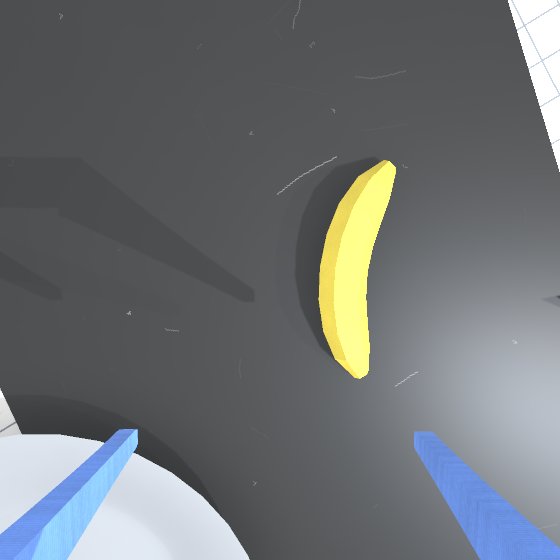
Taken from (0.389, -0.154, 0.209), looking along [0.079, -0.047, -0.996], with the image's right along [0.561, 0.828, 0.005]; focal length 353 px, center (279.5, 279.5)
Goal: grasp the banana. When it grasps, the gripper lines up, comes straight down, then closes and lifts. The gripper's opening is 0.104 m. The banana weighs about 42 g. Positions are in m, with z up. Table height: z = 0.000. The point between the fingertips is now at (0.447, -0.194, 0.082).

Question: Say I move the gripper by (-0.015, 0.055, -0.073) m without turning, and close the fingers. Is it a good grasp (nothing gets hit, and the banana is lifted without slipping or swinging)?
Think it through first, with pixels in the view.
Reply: Open fingertips: (250, 295) and (431, 297)
Their height above the table: 0.009 m
Way in: clear.
The fingers overlap it by 0.014 m from their tips.
Width at the pads: 0.026 m
Once gripped, the pads press on it head-on.
Weight: about 42 g
Center of mass: (351, 270), 0.016 m horizontally from the middle of where it's gripped
The pads can hold that.
Answer: Yes.

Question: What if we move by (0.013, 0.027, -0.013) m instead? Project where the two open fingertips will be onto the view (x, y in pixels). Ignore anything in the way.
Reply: (221, 409) and (473, 411)
